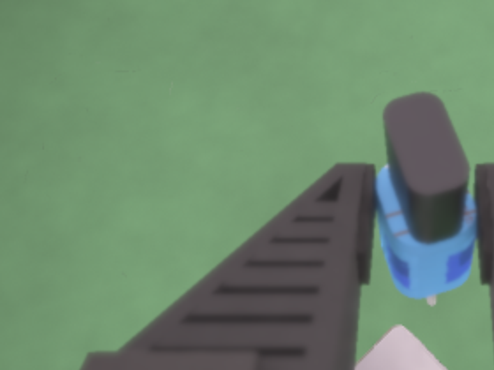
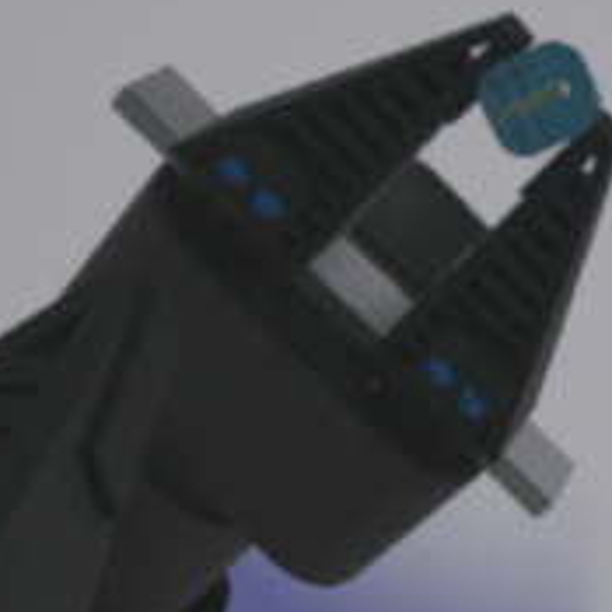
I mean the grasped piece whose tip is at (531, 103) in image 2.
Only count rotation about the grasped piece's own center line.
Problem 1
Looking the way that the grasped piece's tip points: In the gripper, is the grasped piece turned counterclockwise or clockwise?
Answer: counterclockwise
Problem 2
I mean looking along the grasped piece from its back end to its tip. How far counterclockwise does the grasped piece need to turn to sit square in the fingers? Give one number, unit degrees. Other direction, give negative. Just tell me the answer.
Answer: -19
